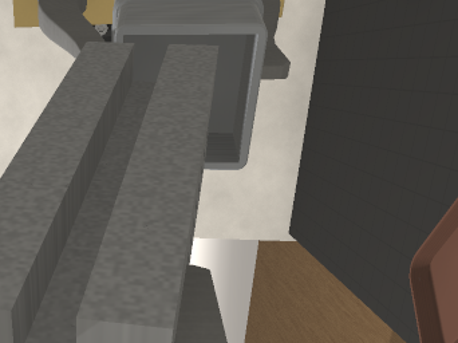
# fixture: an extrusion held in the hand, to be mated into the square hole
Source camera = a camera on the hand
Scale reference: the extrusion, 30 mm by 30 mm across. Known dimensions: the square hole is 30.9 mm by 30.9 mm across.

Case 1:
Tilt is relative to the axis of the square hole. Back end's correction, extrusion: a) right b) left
a
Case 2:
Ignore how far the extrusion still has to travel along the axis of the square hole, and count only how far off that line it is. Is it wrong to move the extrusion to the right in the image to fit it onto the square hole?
No
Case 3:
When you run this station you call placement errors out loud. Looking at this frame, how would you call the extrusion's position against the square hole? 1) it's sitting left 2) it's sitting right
1
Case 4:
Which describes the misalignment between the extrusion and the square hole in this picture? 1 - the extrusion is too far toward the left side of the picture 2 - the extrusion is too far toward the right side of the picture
1
